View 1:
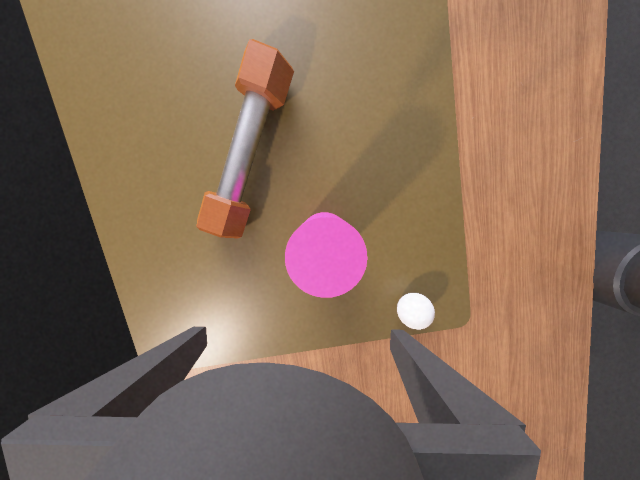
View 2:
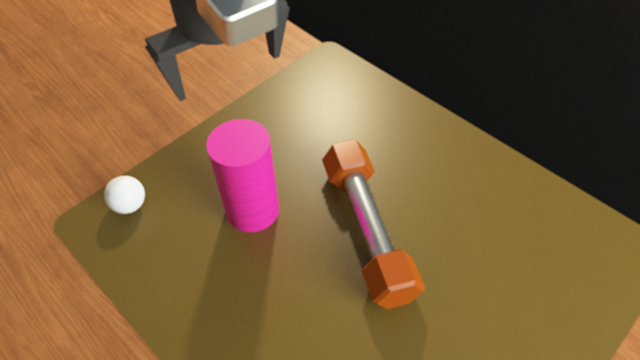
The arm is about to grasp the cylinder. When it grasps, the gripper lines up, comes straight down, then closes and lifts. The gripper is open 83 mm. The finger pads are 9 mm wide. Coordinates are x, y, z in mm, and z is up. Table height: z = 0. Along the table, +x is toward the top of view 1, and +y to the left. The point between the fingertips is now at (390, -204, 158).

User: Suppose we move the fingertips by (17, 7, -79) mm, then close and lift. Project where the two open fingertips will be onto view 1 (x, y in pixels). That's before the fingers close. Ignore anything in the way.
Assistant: (247, 258) and (351, 259)

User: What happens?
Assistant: A finger hits the cylinder on the way in.

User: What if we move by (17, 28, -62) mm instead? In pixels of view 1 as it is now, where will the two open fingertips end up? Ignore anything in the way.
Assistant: (211, 263) and (326, 264)

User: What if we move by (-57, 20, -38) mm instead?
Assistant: (214, 380) and (338, 382)

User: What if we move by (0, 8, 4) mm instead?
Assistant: (182, 341) and (374, 344)

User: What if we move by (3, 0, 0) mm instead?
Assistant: (206, 330) and (390, 333)

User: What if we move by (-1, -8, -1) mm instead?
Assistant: (224, 337) and (406, 340)

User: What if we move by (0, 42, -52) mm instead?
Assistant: (184, 291) and (305, 293)

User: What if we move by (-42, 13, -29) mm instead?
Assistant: (215, 370) and (350, 372)

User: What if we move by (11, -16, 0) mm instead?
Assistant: (239, 313) and (426, 316)
